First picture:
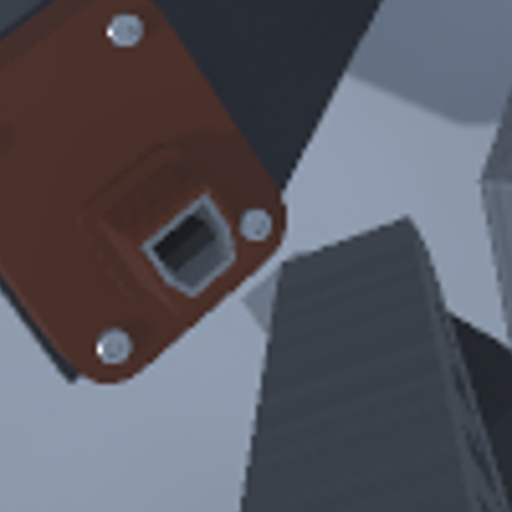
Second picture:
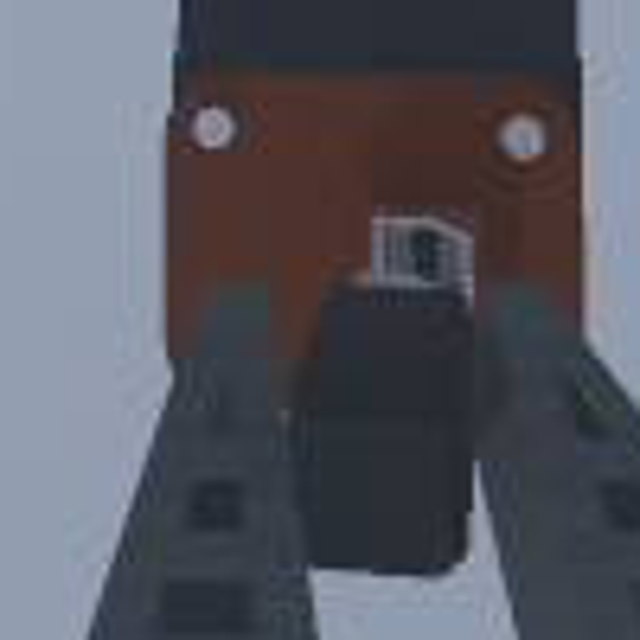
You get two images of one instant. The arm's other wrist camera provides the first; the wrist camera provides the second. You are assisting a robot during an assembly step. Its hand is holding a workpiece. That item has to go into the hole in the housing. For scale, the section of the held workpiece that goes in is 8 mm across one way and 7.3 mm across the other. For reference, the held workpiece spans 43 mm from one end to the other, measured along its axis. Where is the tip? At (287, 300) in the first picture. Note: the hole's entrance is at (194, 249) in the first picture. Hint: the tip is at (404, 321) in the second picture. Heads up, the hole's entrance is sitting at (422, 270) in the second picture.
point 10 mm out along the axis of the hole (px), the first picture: (227, 271)
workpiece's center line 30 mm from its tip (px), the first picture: (440, 405)
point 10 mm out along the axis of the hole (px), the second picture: (418, 292)
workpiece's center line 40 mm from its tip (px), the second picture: (375, 481)
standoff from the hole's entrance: 24.9 mm
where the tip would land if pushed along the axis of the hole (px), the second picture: (415, 262)
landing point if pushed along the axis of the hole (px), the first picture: (195, 241)
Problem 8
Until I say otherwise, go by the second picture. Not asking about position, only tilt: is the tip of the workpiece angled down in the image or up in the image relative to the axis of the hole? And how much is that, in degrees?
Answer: up, 1°
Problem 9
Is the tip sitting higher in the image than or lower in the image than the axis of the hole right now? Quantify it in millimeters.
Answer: higher, 0.7 mm
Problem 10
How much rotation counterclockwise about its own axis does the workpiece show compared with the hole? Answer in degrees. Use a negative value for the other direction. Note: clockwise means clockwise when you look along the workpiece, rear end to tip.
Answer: 0
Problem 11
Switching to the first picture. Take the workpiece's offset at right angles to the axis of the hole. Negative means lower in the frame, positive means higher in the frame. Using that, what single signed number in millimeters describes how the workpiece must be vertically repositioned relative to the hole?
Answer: -0.9 mm
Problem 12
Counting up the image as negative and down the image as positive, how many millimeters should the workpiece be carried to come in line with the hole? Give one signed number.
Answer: +0.9 mm
